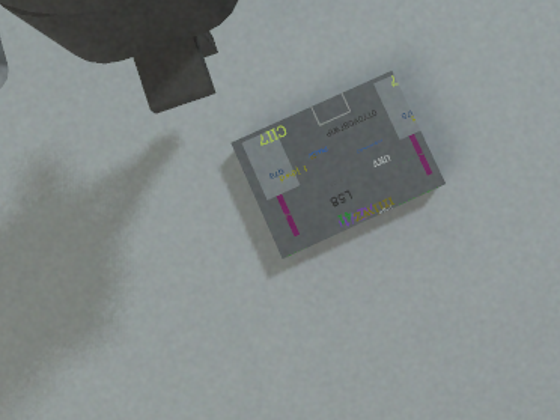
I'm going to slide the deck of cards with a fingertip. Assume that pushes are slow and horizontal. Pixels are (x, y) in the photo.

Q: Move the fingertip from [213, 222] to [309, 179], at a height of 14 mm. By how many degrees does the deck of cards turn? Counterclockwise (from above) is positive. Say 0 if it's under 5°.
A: 0
